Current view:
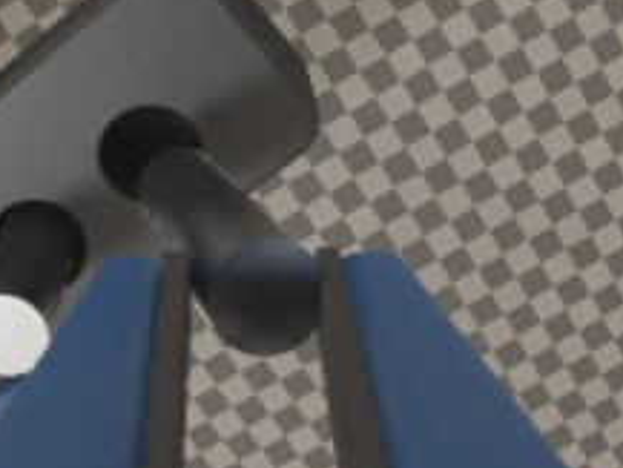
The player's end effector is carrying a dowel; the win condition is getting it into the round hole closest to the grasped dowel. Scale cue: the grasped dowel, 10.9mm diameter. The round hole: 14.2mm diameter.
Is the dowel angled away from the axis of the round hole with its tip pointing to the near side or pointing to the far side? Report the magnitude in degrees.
10 degrees to the far side
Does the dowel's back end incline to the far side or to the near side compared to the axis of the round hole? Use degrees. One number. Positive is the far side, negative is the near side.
-10
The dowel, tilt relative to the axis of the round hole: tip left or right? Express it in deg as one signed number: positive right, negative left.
-10
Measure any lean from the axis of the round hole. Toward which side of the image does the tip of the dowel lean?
Left
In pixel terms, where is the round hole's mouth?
[150, 156]
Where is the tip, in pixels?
[180, 188]
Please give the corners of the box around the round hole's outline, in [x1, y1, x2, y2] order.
[99, 107, 202, 204]
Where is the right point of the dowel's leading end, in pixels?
[221, 192]
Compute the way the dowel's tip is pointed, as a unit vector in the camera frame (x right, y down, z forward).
[-0.24, -0.27, 0.93]
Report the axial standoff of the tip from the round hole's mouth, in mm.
12.7
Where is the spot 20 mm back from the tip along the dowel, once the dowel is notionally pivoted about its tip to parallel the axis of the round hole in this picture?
[174, 250]
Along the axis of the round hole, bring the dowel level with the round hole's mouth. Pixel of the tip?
[183, 156]
